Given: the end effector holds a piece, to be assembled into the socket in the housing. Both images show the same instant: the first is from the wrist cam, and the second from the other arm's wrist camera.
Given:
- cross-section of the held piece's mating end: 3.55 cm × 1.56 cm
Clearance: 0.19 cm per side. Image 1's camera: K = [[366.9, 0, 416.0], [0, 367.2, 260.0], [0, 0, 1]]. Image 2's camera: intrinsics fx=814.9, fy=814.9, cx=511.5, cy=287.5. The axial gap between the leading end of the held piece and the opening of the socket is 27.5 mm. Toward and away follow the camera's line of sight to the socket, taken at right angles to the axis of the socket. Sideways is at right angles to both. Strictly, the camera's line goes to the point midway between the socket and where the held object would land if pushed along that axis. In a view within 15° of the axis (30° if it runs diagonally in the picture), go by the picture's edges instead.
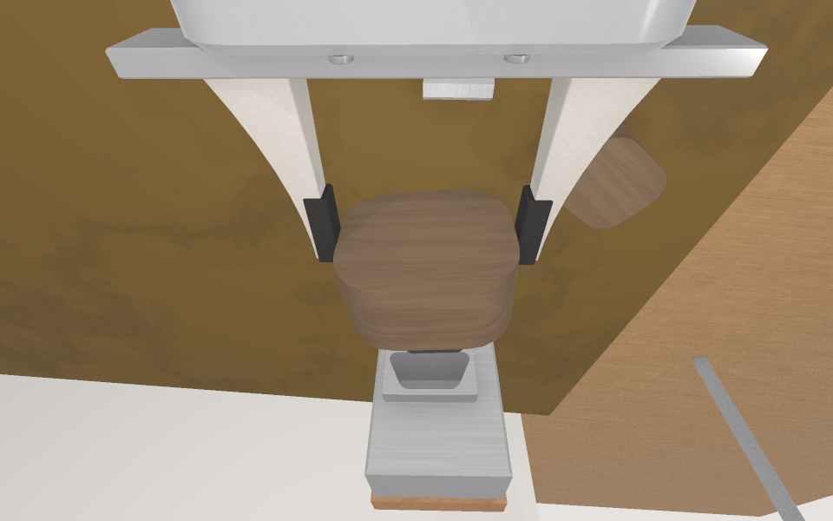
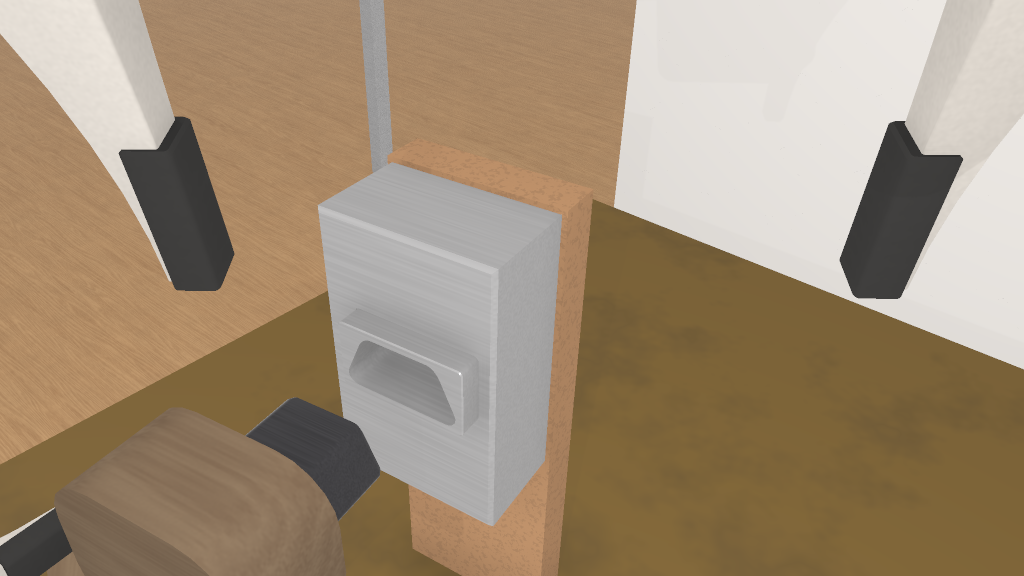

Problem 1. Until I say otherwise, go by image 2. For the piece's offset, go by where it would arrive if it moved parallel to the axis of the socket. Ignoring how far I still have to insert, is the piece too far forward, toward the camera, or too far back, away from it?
It's too far back.
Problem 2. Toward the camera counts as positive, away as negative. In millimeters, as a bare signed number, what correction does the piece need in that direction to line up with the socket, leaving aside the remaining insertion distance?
1
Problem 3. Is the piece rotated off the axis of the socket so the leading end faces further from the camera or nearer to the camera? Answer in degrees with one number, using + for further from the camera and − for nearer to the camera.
+1
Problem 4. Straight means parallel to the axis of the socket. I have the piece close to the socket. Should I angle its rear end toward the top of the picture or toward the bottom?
Top
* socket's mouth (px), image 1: (429, 369)
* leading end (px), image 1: (434, 338)
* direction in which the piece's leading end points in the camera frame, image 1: [0.09, 0.72, 0.69]
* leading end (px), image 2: (328, 430)
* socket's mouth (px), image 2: (399, 379)
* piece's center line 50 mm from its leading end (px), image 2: (183, 566)
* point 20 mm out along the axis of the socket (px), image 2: (354, 419)
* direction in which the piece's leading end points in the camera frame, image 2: [0.48, -0.48, 0.73]
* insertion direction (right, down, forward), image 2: [0.52, -0.47, 0.71]
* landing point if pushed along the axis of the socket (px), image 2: (391, 374)
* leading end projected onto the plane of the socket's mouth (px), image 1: (435, 370)
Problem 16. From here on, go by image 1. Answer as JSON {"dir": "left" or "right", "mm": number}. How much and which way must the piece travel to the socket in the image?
{"dir": "left", "mm": 3}
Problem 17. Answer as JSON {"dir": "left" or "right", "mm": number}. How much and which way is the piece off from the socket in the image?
{"dir": "right", "mm": 3}
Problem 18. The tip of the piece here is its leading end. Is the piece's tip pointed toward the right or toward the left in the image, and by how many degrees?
Toward the right, 2°
